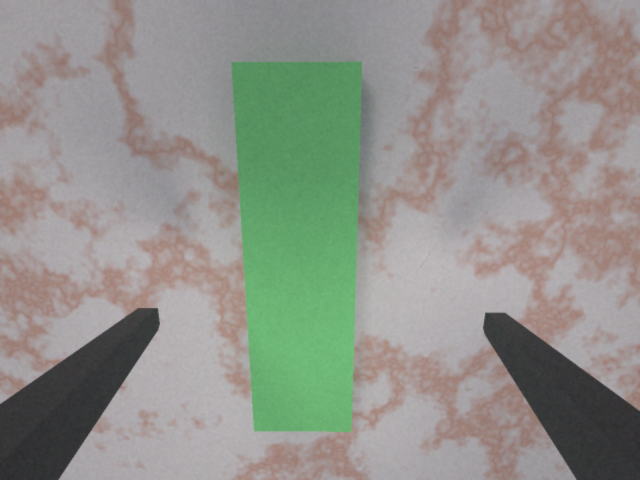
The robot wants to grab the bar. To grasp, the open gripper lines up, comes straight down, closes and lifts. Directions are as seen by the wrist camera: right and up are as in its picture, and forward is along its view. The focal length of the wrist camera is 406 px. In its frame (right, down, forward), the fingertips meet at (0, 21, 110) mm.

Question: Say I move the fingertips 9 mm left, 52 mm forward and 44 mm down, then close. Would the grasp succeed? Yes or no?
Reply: Yes

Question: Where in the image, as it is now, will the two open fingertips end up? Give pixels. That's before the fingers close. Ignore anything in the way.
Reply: (188, 402) and (408, 405)

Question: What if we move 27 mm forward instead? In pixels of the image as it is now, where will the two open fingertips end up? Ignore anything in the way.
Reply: (190, 301) and (451, 304)

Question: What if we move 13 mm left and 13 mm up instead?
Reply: (110, 267) and (435, 271)

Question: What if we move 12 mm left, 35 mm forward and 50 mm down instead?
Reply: (164, 438) and (411, 442)

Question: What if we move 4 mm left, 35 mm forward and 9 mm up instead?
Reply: (186, 272) and (433, 275)

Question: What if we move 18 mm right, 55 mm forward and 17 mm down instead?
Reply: (255, 333) and (473, 336)

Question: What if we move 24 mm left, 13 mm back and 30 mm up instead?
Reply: (39, 200) and (406, 204)
